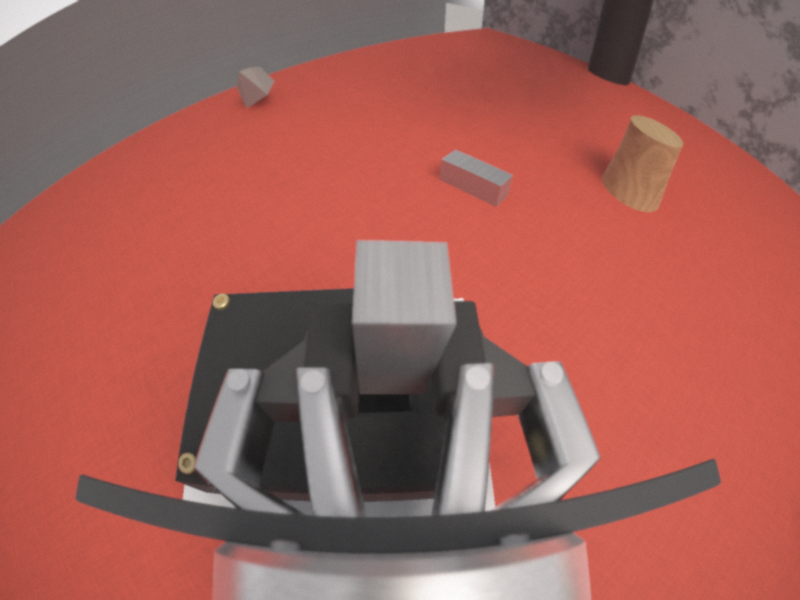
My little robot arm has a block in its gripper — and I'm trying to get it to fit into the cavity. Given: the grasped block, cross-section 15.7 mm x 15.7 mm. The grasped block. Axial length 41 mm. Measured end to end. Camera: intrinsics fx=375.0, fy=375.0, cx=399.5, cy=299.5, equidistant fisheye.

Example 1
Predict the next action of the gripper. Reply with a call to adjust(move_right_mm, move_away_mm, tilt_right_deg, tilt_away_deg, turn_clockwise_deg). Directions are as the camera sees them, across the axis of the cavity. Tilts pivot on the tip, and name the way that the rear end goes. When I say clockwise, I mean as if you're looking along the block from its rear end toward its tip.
adjust(-3.0, 1.4, -3, 8, -1)

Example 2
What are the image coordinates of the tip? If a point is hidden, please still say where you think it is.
(390,364)

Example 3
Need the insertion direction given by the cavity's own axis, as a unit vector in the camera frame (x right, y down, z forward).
[0.00, 0.60, 0.80]

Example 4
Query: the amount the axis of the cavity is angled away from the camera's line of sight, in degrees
24.2°

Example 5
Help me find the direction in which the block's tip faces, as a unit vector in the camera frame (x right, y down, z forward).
[-0.07, 0.49, 0.87]

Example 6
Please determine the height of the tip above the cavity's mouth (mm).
13.6 mm

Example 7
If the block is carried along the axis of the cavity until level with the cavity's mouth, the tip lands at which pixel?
(391,385)
